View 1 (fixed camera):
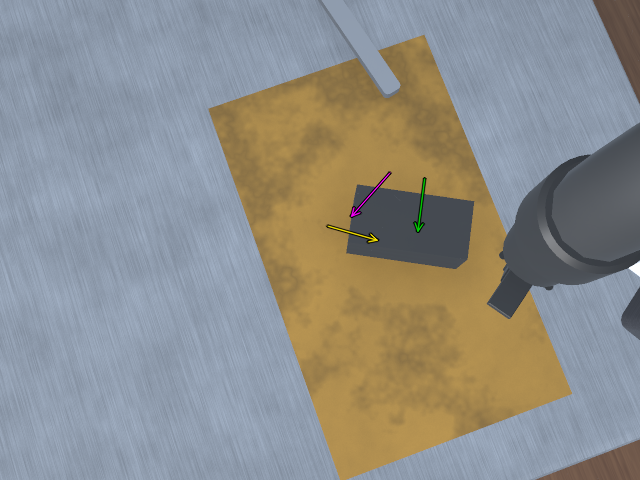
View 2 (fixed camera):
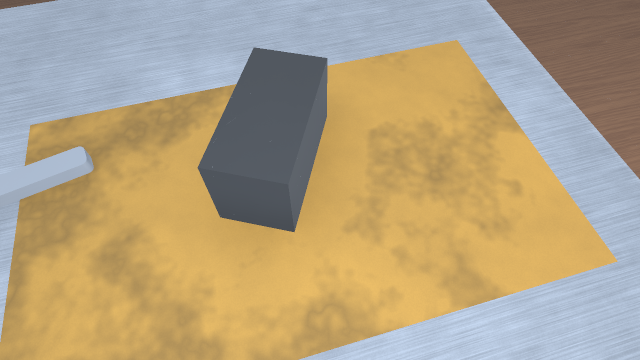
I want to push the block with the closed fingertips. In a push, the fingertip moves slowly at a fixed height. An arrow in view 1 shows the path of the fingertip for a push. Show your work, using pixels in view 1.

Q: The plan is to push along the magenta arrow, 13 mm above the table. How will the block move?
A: Center of mass: [407, 228]
Path: [389, 173] to [351, 216]
Looking along the push, its line passes 45 mm right of the center of mass.
Pushing on the right turns it counterclockwise.
Answer: It slides, and turns counterclockwise by about 30° (seen from above).
